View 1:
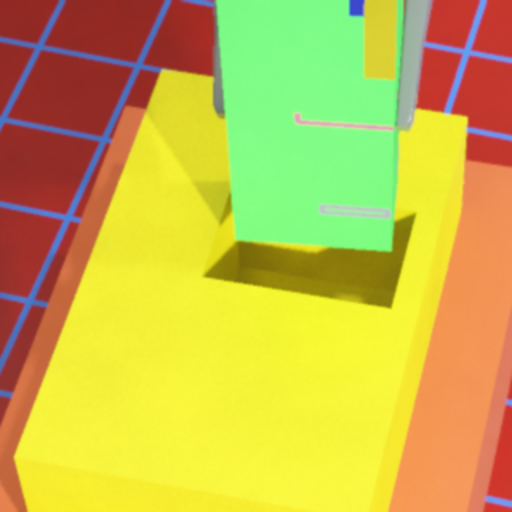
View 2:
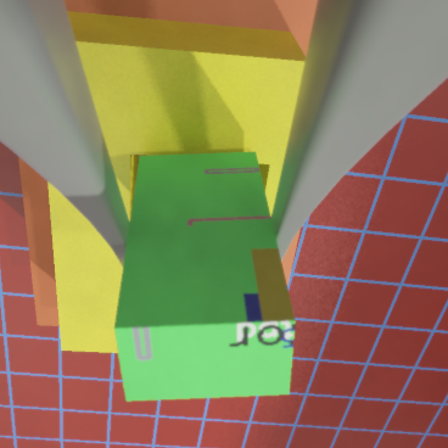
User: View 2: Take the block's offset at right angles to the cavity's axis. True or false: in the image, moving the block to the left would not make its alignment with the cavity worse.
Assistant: True
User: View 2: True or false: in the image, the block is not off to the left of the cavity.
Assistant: True
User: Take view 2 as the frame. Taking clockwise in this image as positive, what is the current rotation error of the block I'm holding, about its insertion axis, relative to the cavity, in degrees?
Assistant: -7°
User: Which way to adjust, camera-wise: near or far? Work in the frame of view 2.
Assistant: Far.
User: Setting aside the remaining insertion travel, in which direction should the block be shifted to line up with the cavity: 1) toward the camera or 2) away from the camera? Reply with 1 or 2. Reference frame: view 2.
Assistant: 2
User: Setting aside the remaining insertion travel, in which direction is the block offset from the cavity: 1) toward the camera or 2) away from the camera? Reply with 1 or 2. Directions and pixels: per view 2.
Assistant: 1
